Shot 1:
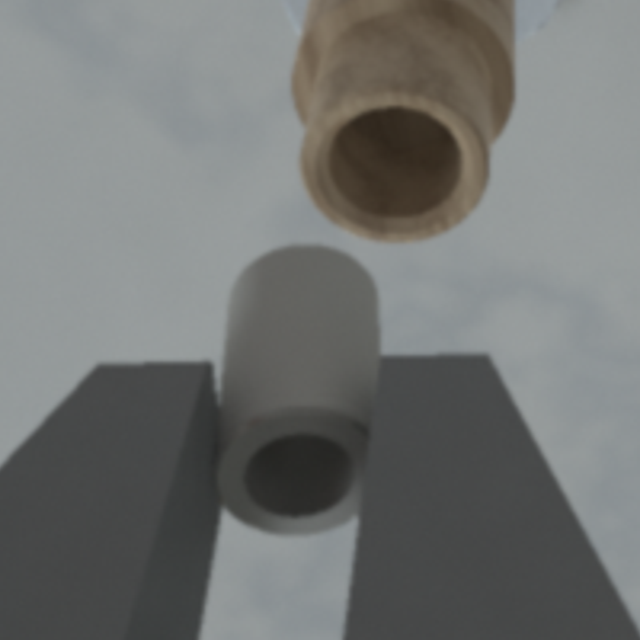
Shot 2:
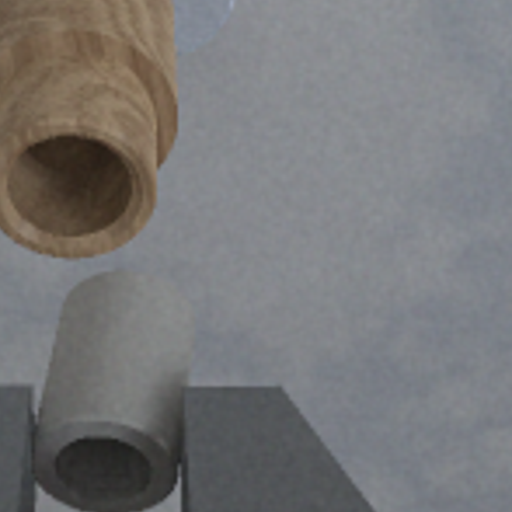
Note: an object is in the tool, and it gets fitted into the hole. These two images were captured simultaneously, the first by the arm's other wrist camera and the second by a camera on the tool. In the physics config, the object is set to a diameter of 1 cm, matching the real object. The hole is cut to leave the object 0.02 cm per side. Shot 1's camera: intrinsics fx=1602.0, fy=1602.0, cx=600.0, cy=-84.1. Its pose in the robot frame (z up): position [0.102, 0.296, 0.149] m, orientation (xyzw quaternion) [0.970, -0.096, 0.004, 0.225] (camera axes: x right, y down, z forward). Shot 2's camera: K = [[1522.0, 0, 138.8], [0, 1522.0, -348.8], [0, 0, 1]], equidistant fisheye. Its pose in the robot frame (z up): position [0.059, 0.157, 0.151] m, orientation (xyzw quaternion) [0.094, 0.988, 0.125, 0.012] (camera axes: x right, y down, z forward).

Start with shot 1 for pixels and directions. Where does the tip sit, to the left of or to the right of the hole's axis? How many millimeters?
left, 5.0 mm
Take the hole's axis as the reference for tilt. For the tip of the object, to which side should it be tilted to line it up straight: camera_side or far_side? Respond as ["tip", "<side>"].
["tip", "camera_side"]
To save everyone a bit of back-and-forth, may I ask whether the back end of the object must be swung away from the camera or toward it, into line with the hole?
Away
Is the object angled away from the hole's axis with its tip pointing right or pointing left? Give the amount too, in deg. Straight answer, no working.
left, 5 deg
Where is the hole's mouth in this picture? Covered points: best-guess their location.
(394, 169)
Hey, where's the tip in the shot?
(304, 305)
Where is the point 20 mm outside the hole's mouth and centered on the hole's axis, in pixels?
(375, 345)
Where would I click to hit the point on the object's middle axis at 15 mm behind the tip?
(299, 466)
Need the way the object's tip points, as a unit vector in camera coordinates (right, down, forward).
[-0.15, -0.42, 0.90]
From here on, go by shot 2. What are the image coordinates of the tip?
(128, 321)
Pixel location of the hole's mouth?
(69, 193)
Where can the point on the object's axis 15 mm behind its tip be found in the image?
(104, 461)
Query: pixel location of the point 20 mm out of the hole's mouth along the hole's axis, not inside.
(58, 346)
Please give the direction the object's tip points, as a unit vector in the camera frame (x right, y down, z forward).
[0.10, -0.26, 0.96]
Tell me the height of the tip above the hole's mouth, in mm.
16.4 mm
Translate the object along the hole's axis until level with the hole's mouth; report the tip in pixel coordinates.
(129, 198)
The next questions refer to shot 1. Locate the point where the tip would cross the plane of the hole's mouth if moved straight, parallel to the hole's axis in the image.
(328, 165)
